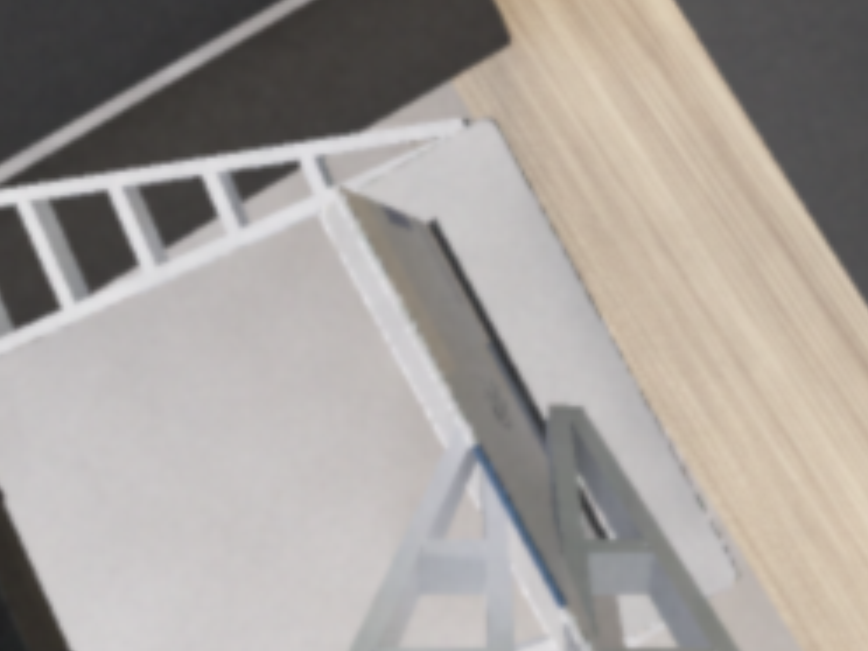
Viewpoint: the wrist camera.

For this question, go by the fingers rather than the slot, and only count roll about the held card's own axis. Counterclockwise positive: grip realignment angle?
-29°
